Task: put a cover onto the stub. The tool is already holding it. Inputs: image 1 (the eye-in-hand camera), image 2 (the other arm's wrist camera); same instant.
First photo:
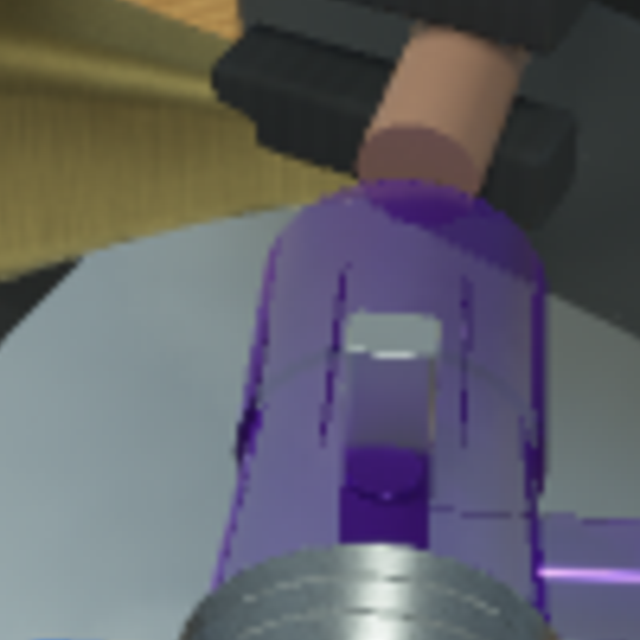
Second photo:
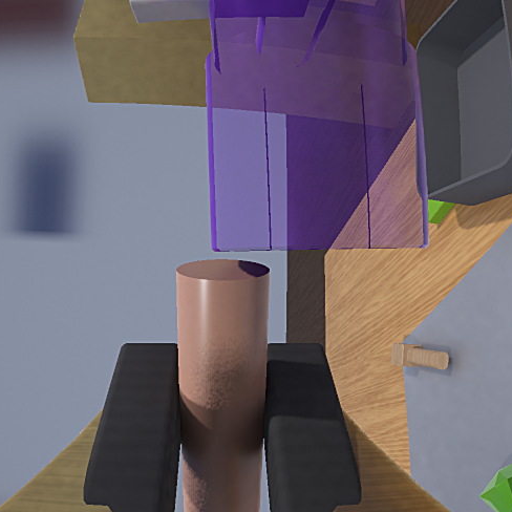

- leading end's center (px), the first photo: x=404, y=294
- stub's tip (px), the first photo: x=417, y=176
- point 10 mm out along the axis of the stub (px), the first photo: x=382, y=260
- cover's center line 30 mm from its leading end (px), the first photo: x=380, y=581
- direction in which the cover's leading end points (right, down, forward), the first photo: [0.04, -0.44, 0.90]
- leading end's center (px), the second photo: x=320, y=249
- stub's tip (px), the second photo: x=223, y=269
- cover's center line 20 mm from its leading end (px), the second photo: x=310, y=49
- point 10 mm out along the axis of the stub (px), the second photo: x=223, y=163
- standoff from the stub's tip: 2.1 mm
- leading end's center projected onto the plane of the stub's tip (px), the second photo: x=319, y=270
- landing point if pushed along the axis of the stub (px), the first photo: x=411, y=276

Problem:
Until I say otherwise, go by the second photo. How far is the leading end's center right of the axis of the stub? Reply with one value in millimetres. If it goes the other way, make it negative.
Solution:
9.2

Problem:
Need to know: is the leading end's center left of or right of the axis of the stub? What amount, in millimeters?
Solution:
right, 9.2 mm

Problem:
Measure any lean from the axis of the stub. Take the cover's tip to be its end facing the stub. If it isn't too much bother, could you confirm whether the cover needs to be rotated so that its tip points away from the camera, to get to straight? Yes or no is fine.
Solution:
Yes

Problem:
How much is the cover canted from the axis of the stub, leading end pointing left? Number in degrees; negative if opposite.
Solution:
-3

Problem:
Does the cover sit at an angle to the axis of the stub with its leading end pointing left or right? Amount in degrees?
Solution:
right, 3°
